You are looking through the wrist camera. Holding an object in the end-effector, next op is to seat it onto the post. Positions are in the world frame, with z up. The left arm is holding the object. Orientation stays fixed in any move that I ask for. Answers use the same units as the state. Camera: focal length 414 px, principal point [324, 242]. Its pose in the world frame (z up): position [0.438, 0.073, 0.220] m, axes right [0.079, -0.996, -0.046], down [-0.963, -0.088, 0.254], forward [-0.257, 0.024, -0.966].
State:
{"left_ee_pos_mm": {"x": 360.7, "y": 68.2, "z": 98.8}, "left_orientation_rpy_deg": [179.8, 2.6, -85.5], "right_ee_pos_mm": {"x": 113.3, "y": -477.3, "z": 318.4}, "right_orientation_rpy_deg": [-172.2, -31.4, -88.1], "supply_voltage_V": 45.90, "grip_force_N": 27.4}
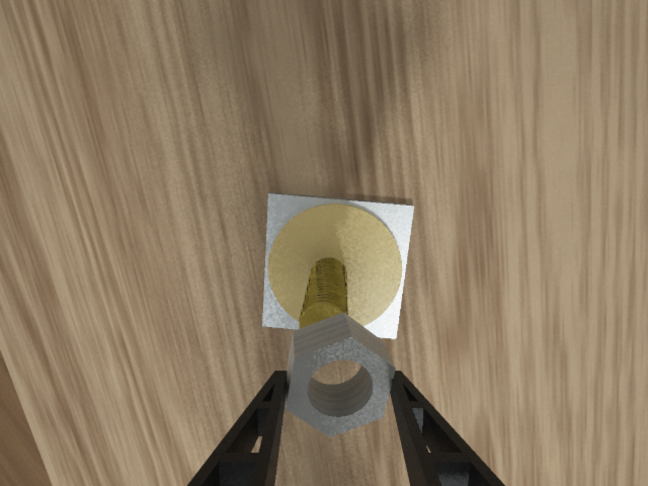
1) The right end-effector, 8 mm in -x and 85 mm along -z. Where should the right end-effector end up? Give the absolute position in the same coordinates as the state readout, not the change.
{"x": 105.3, "y": -477.3, "z": 233.4}
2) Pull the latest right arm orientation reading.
[-172.2, -31.4, -88.1]
